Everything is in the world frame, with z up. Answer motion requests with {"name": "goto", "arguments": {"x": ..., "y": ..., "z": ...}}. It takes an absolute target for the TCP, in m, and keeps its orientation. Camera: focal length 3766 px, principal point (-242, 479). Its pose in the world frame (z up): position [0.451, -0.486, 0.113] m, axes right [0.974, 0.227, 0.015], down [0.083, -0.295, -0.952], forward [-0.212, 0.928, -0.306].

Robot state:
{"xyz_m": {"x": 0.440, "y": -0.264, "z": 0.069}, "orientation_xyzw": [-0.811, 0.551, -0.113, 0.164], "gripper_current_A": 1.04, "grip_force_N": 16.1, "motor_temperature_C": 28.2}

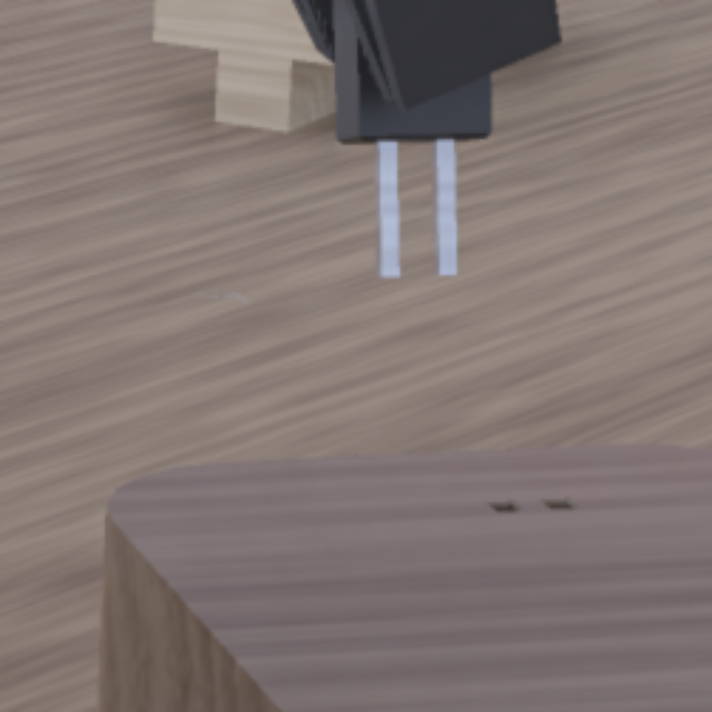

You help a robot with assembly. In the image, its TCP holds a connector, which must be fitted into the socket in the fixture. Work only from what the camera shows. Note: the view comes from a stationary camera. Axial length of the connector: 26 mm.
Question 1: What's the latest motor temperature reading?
28.2 C
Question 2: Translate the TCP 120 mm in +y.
{"name": "goto", "arguments": {"x": 0.440, "y": -0.144, "z": 0.069}}
